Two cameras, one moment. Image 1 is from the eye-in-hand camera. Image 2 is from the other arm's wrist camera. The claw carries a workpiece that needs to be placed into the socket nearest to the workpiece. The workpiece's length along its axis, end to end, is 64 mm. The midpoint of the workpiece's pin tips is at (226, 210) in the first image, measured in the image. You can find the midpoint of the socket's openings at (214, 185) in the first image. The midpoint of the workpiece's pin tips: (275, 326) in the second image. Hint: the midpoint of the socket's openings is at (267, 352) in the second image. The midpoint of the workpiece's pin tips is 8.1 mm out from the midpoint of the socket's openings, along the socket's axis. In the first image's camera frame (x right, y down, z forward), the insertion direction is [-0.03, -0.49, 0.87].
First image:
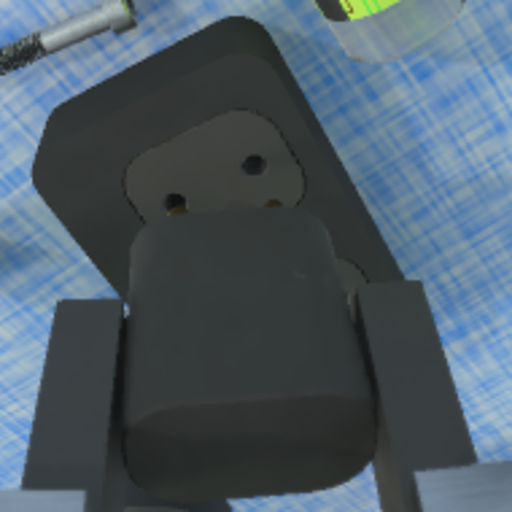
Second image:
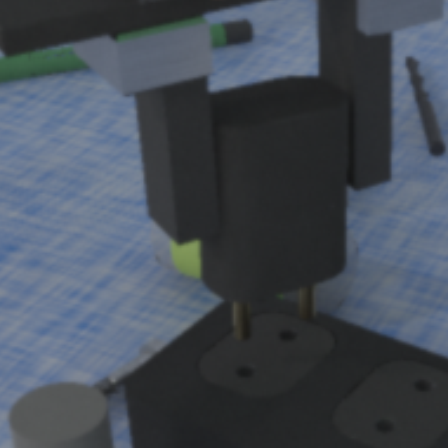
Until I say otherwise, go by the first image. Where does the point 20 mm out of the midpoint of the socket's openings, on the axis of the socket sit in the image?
(216, 242)

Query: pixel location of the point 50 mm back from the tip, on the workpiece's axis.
(244, 386)

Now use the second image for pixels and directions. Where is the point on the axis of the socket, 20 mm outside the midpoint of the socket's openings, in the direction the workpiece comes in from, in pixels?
(264, 289)

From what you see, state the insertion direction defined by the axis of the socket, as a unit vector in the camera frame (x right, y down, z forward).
[-0.01, 0.83, 0.56]

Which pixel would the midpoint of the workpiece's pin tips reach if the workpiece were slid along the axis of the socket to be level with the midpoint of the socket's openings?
(276, 351)

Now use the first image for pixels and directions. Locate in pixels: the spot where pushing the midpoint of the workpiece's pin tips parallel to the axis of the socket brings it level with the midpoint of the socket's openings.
(225, 189)

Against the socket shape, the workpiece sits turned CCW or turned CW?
CW

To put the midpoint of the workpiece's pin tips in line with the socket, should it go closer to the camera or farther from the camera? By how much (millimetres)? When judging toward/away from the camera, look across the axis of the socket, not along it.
Closer, 0.9 mm

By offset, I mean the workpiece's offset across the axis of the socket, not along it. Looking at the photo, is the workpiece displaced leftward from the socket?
No

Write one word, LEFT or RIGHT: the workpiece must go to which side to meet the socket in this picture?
LEFT

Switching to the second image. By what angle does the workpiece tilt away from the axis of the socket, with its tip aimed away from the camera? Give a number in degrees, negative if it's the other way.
-2

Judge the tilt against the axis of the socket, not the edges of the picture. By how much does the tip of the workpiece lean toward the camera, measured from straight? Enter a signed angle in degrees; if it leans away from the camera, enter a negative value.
2°
